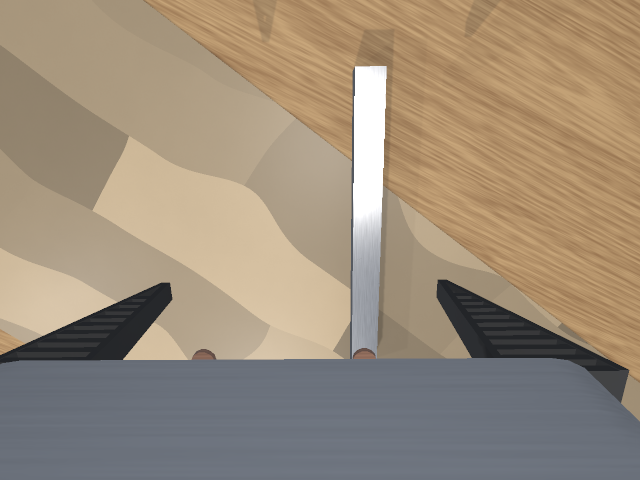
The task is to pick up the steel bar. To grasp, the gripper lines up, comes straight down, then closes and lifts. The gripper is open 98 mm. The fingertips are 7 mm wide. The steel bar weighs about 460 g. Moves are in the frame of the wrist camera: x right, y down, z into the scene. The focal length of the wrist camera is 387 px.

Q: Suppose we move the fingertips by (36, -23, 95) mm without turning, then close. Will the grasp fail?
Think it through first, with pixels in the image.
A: Open fingertips: (288, 233) and (448, 231)
Their height above the table: 5 mm
Way in: clear.
The fingers overlap it by 15 mm from their tips.
Width at the pads: 15 mm
Once gripped, the pads press on it head-on.
Weight: about 460 g
Center of mass: (365, 235), 0 mm horizontally from the middle of where it's gripped
The pads can hold that.
Answer: No.

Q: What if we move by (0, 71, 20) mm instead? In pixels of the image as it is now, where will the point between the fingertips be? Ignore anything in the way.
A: (305, 451)

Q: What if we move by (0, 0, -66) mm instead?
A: (288, 332)

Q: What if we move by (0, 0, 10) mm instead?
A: (303, 286)

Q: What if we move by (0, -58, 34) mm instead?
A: (306, 153)

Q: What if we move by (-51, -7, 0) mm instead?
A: (164, 270)

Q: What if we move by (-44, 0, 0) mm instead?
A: (183, 289)

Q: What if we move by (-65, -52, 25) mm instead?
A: (156, 161)

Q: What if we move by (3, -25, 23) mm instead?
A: (312, 223)
